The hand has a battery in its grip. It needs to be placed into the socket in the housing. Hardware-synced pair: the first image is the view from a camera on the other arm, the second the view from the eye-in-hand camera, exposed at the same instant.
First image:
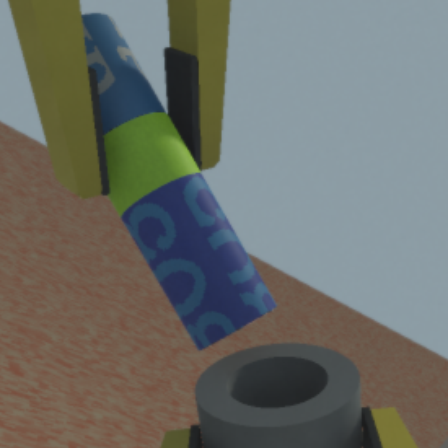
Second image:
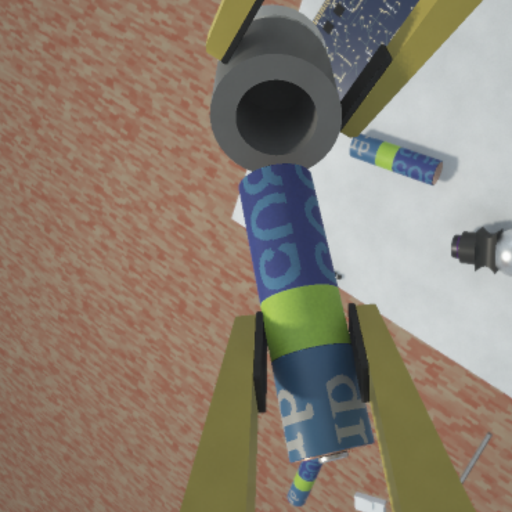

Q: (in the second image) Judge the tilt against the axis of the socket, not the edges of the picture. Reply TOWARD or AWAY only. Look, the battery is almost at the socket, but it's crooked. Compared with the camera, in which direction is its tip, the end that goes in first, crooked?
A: TOWARD

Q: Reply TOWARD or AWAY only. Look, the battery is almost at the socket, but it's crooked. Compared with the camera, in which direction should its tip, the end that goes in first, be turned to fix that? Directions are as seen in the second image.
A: AWAY

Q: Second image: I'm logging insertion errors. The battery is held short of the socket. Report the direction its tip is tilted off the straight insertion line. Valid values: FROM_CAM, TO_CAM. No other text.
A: TO_CAM

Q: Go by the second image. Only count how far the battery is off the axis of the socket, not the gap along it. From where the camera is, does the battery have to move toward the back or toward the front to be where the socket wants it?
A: front

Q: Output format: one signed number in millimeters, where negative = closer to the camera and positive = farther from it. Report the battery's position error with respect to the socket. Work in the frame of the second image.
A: 13.8

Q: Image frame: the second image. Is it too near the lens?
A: No

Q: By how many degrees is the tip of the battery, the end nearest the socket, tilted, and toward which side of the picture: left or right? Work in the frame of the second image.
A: 9° to the left

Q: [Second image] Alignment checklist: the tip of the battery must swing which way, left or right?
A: right

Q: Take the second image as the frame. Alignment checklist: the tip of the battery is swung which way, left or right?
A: left

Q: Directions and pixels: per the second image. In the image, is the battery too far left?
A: Yes

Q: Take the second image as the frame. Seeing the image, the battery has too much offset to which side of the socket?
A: The left

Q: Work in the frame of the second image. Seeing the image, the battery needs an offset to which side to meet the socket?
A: The right
